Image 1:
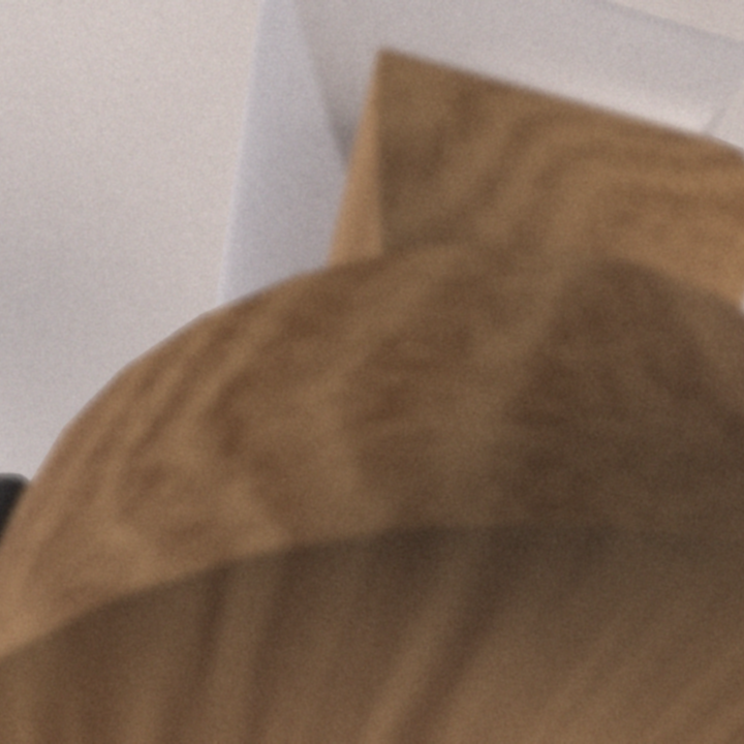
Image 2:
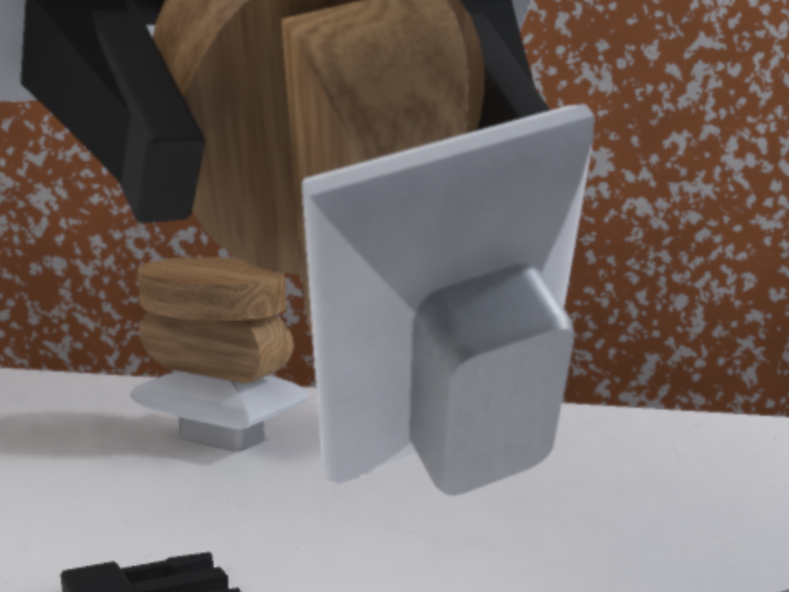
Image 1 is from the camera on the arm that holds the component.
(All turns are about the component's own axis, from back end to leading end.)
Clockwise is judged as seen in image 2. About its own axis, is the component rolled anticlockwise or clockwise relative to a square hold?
anticlockwise
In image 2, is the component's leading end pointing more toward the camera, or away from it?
toward
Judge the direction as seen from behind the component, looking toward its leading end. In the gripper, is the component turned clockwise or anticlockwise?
clockwise
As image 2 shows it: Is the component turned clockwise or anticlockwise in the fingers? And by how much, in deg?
15.3 degrees anticlockwise
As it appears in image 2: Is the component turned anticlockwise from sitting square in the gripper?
yes
